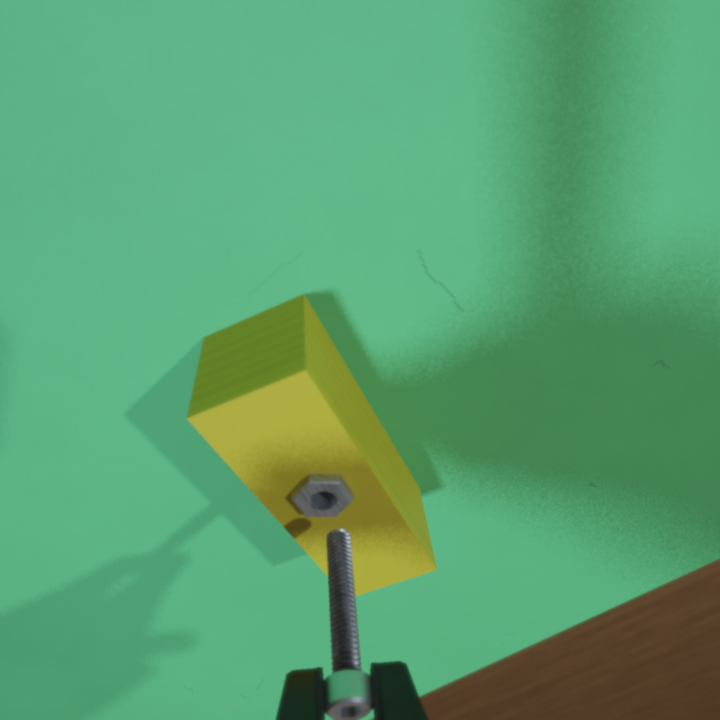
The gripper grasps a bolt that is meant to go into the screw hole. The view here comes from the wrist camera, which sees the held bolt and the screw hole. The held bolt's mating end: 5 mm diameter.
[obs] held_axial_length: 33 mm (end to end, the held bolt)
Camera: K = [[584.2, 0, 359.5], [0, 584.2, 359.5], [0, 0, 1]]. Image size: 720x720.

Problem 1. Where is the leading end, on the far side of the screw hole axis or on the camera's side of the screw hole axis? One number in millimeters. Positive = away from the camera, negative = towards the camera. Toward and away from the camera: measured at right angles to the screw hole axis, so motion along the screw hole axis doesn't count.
2
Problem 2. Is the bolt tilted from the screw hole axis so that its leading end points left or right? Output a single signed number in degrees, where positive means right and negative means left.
0
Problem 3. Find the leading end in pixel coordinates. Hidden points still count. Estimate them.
[338, 535]
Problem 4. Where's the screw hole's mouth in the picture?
[323, 500]
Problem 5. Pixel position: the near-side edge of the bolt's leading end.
[337, 528]
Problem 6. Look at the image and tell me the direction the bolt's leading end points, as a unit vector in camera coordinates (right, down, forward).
[-0.08, -0.60, 0.79]
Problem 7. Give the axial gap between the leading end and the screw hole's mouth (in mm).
7 mm
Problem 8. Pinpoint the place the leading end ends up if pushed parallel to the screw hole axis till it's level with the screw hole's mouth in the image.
[336, 507]
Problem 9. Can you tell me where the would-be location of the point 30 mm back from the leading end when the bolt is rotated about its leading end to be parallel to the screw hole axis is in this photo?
[349, 694]
